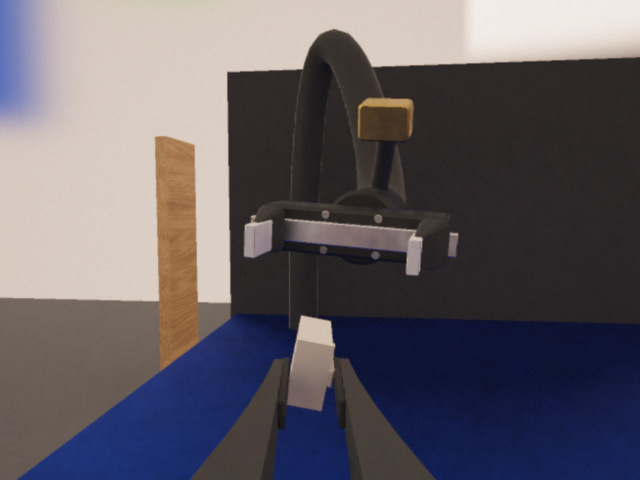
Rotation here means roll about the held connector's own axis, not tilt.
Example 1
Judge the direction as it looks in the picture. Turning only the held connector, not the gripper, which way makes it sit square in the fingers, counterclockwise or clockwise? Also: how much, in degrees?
11° counterclockwise

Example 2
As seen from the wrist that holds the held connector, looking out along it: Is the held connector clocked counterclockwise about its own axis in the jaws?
No
